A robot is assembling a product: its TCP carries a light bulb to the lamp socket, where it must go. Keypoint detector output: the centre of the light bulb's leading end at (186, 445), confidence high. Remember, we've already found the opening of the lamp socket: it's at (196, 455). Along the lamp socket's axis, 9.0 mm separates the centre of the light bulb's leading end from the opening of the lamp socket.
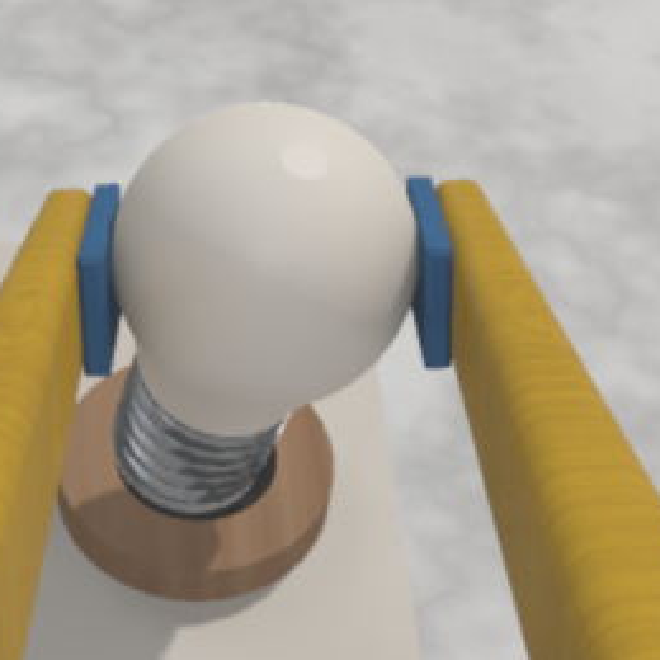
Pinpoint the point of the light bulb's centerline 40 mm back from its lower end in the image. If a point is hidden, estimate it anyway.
(278, 222)
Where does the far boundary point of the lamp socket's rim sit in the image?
(201, 394)
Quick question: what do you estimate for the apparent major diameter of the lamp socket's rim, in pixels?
162 px
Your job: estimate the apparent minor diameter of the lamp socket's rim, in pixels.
126 px
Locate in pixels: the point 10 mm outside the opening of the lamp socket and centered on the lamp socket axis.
(201, 396)
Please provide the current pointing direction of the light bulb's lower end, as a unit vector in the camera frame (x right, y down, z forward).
[-0.24, 0.60, 0.76]
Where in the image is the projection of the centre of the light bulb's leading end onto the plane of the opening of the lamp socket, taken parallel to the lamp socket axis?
(182, 497)
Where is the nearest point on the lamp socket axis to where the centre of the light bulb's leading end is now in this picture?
(201, 402)
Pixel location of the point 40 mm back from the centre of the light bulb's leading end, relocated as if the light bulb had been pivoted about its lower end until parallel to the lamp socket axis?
(209, 158)
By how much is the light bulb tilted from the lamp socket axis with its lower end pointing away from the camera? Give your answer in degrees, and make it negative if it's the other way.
10
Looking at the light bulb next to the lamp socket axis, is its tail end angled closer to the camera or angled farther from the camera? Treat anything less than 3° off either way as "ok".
Closer
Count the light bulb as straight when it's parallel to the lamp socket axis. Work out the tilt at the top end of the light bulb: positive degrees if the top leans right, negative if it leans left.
+9°
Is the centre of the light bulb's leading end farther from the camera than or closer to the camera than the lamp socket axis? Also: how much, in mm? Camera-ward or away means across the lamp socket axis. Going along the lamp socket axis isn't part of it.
Closer, 6 mm
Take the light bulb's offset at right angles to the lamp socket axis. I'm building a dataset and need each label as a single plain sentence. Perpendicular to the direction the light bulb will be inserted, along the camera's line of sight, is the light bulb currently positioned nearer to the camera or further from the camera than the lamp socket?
It is positioned nearer to the camera.
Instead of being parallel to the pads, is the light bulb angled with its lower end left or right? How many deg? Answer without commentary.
Left, 15°
